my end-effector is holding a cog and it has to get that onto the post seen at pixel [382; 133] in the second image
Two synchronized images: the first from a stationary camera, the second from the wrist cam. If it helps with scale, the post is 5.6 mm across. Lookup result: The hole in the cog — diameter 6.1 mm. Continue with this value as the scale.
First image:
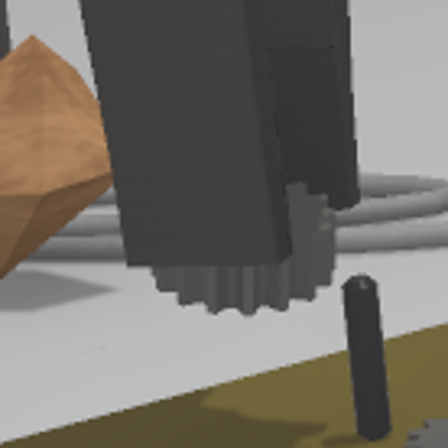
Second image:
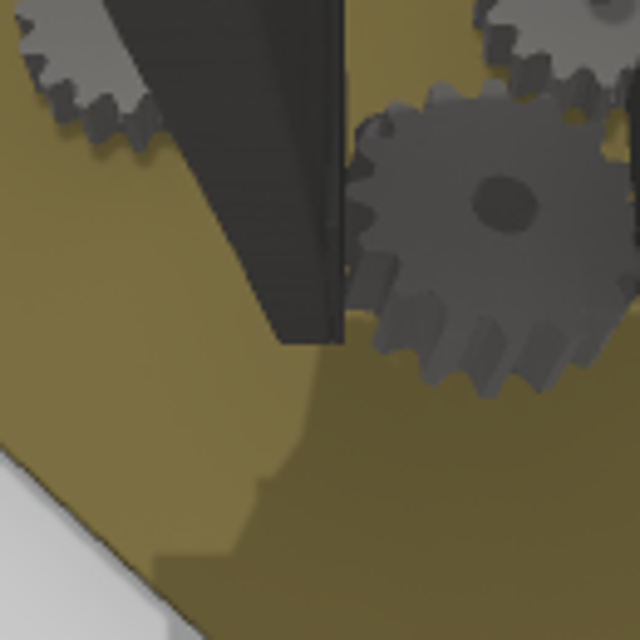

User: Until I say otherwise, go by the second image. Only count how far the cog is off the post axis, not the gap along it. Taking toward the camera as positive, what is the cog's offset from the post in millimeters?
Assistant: 14.5 mm

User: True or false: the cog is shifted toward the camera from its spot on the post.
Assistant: True

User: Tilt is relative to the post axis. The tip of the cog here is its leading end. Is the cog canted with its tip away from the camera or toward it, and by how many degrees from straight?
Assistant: Tip toward the camera, 11°
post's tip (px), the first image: (358, 277)
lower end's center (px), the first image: (243, 270)
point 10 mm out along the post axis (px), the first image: (352, 214)
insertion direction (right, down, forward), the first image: [0.08, 0.98, 0.19]
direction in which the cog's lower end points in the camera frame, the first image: [-0.05, 0.91, 0.41]
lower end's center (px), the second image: (478, 263)
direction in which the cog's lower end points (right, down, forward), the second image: [-0.18, 0.49, 0.85]
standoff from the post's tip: 3.8 mm
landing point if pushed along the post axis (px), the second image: (475, 279)
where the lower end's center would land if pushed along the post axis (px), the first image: (246, 295)

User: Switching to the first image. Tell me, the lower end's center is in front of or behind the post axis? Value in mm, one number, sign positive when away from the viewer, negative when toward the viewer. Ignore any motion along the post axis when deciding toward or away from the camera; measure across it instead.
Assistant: -2.7

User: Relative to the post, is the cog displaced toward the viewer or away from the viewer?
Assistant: Toward the viewer
